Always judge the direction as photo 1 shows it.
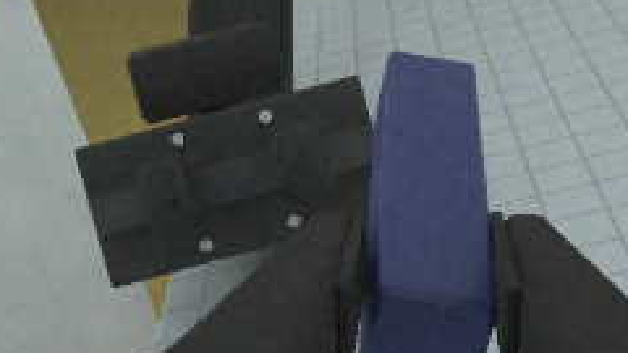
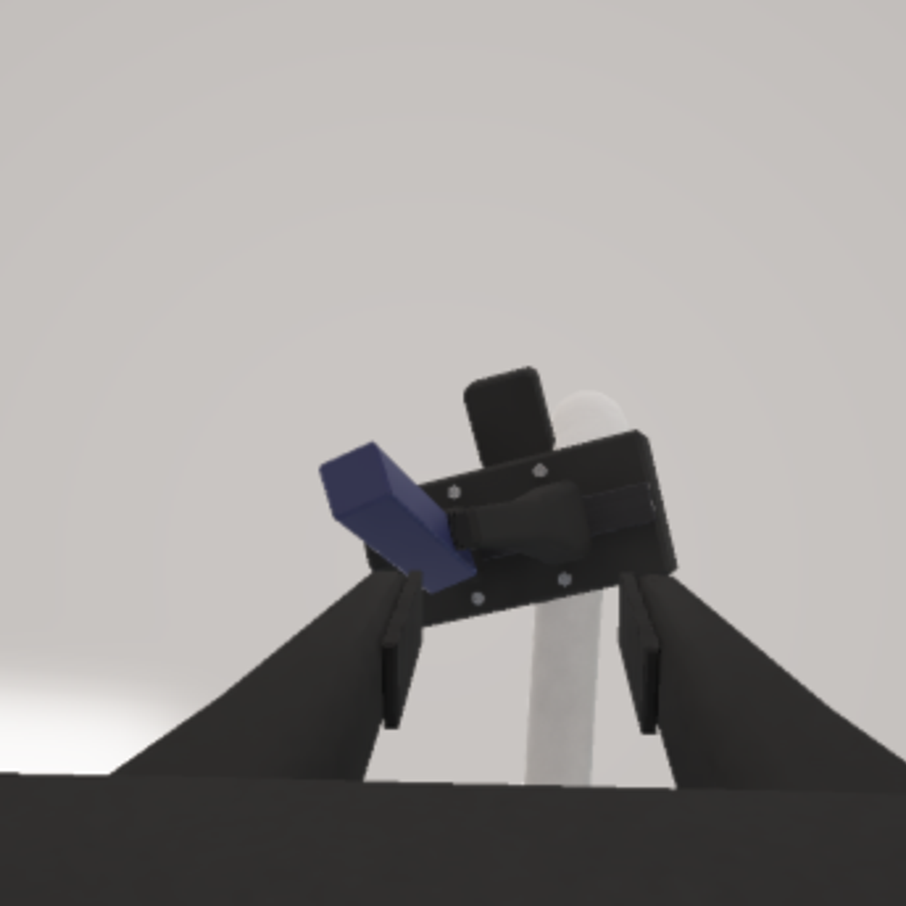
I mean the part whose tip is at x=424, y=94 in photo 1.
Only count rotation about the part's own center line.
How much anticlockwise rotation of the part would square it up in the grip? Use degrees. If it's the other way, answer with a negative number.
10.7
